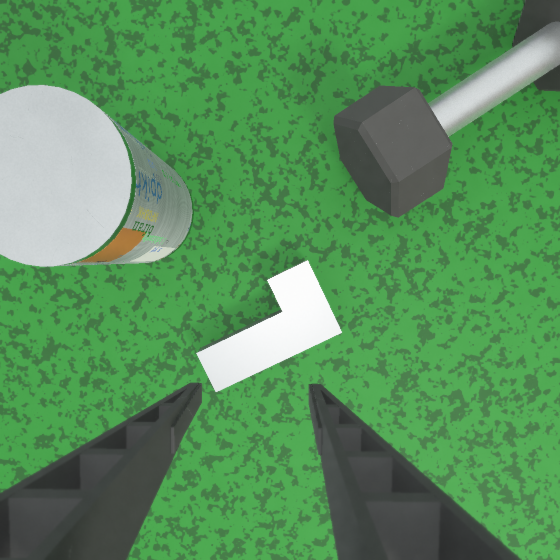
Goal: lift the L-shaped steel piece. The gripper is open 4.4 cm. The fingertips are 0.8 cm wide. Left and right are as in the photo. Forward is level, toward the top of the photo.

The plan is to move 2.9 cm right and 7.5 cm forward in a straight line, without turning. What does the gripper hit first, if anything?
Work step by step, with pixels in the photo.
Path of the gripper's tip: (255, 393) to (326, 211)
Height above the table: 11.5 cm to 11.5 cm
Nothing is in the way.
Answer: Nothing
